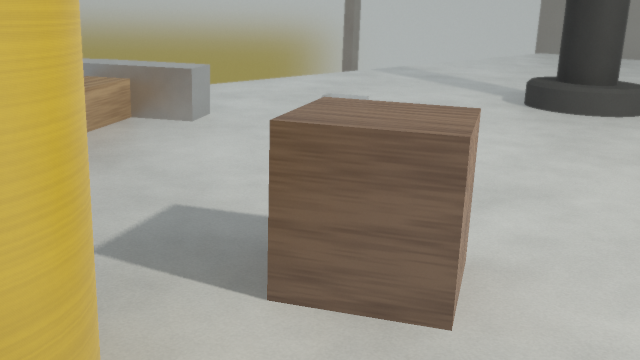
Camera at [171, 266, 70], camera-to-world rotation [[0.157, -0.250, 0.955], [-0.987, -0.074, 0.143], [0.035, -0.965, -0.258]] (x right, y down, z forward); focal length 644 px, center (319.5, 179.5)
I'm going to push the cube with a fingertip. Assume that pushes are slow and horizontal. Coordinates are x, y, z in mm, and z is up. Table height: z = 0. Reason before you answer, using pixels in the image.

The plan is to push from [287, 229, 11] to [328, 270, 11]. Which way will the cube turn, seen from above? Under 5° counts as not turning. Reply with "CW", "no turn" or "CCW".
Center of mass: [379, 199]
Path: [601, 341] to [393, 246]
Looking along the push, its line passes 1 mm right of the center of mass.
The fingertip meets that side 37° from head-on, so it slides along it, and the force ends up left of the center of mass.
That turns it clockwise.
Answer: CW
